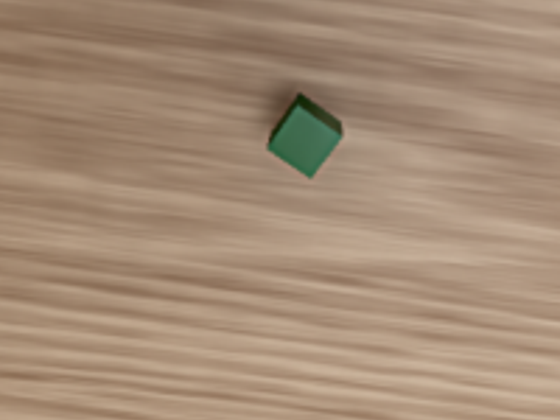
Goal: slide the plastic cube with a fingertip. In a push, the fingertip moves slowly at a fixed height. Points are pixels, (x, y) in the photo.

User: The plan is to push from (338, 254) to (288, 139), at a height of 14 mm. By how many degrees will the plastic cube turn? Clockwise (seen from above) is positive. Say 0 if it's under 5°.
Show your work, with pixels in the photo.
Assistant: In the photo, it goes mostly up.
The center of mass is at (305, 135).
The push's line passes left of the center of mass.
Pushing up, left of the center of mass, turns it clockwise.
Answer: 33
